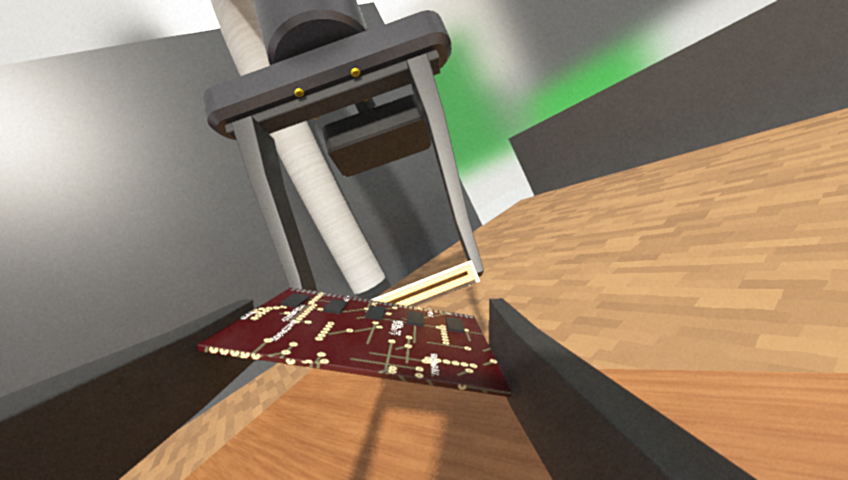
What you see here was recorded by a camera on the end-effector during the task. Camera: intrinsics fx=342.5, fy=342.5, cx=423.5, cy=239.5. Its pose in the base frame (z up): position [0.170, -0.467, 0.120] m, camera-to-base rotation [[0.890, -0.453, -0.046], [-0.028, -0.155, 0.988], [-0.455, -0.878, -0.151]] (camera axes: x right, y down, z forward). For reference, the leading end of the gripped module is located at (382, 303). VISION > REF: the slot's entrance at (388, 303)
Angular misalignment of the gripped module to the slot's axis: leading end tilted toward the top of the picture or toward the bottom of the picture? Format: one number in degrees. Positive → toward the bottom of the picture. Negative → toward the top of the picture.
-16
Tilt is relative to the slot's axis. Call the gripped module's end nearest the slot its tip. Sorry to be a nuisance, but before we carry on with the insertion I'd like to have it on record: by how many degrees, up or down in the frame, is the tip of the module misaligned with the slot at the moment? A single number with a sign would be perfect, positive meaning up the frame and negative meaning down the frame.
+16°
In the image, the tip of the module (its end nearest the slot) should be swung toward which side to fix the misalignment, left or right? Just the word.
right
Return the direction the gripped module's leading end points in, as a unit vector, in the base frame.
[-0.01, 1.00, -0.06]
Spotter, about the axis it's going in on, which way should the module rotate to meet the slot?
Counterclockwise
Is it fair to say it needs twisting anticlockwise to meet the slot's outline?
Yes
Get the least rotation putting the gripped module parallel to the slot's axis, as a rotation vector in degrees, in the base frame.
[-17, 0, 3]
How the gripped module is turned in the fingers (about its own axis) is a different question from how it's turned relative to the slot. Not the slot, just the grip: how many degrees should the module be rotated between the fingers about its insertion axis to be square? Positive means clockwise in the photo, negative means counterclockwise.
-9°
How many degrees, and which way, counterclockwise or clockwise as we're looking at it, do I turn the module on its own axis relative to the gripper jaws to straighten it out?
9 degrees counterclockwise
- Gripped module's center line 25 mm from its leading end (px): (374, 324)
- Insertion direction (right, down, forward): [0.08, 0.19, 0.98]
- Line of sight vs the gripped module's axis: 17°
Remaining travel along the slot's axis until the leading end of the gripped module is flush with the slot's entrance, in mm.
Hard to tell from nearly end-on: roughly 2 to 18 mm. A side view would help.
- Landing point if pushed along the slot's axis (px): (388, 303)
